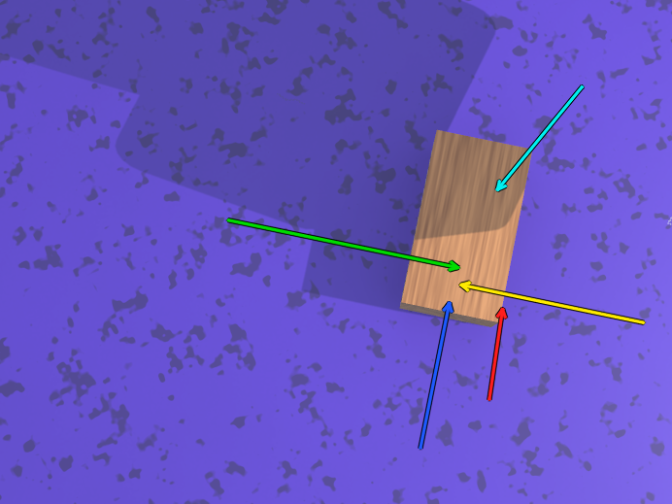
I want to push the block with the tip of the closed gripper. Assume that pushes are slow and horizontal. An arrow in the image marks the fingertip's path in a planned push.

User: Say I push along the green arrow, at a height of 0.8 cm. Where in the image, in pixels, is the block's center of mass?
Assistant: [464, 230]

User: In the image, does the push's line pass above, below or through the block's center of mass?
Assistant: Below it

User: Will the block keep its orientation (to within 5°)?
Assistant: No
